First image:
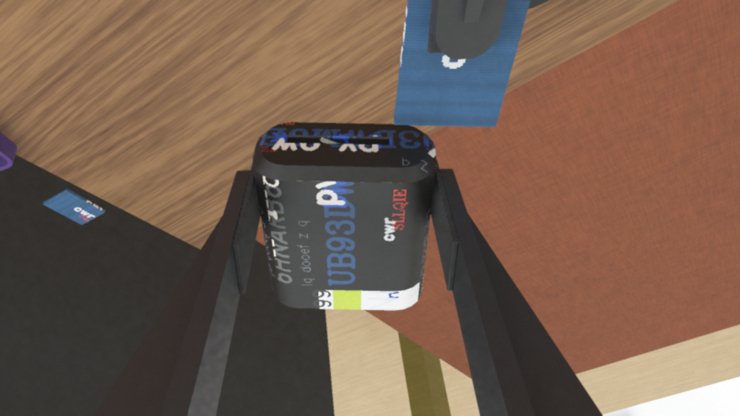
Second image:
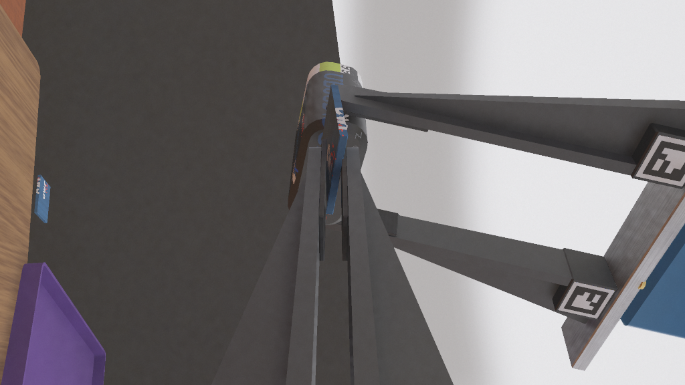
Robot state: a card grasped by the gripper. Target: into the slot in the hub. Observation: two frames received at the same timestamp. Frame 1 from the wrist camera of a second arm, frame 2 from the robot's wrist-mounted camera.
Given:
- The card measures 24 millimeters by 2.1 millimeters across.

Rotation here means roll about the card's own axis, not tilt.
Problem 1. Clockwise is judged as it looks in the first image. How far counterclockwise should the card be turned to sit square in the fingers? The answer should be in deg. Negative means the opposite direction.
9
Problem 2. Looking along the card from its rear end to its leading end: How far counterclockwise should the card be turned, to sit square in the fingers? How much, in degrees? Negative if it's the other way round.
9
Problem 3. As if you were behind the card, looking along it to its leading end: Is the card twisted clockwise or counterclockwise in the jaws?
Clockwise
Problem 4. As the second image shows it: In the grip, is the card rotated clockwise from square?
Yes
